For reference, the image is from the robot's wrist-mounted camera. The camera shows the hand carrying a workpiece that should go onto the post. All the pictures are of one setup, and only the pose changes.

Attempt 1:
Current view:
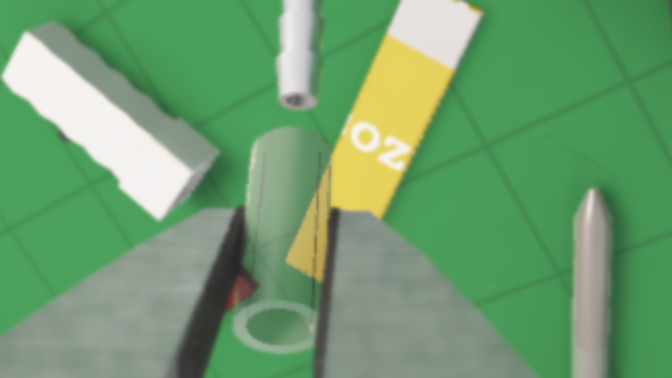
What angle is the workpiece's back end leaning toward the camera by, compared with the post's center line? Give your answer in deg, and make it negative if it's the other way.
19
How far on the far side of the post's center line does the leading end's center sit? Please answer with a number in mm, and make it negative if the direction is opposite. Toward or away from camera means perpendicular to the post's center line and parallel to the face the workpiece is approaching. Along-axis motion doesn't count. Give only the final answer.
-8.0

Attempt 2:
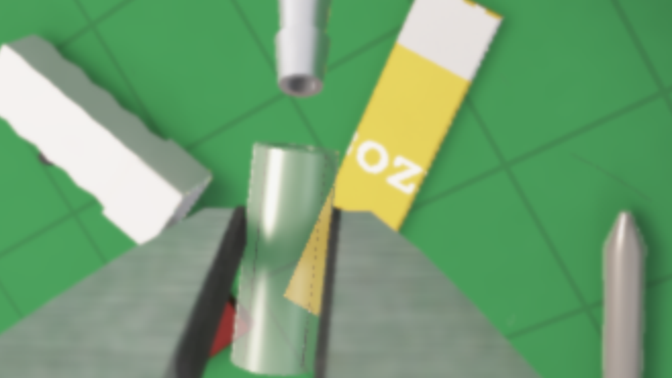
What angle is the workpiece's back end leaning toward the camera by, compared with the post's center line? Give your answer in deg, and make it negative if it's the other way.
-32
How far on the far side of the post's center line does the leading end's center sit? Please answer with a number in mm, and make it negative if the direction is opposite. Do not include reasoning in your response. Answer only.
4.2

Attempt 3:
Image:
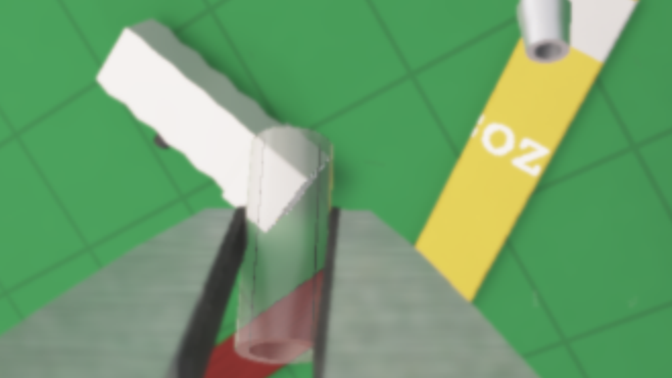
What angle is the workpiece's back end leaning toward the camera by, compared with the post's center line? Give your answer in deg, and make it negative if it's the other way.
0
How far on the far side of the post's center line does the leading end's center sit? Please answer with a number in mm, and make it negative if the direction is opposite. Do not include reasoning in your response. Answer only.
8.4

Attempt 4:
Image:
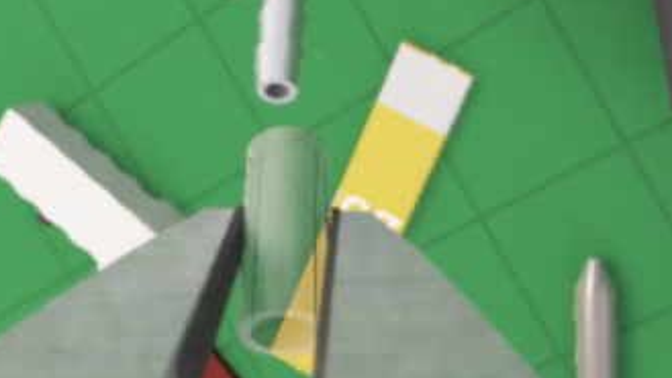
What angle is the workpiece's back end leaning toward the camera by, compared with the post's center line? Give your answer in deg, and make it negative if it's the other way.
6
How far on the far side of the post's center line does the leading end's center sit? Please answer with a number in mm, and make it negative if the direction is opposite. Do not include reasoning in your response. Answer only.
-0.3

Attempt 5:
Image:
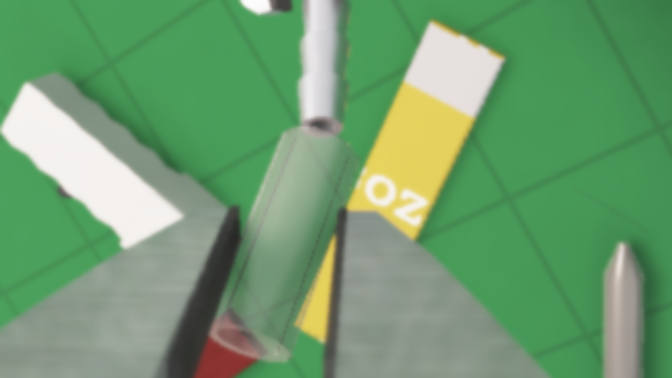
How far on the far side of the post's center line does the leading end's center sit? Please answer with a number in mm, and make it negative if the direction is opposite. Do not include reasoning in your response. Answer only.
-1.3

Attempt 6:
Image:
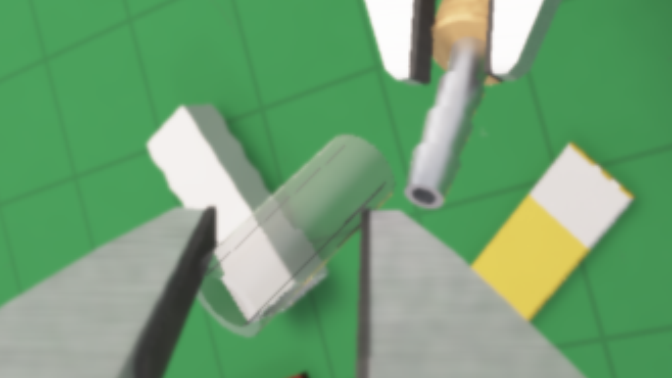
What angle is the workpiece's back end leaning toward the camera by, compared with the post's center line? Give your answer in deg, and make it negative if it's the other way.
6
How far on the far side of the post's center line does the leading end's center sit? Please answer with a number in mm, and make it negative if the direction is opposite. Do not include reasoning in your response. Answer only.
-4.4
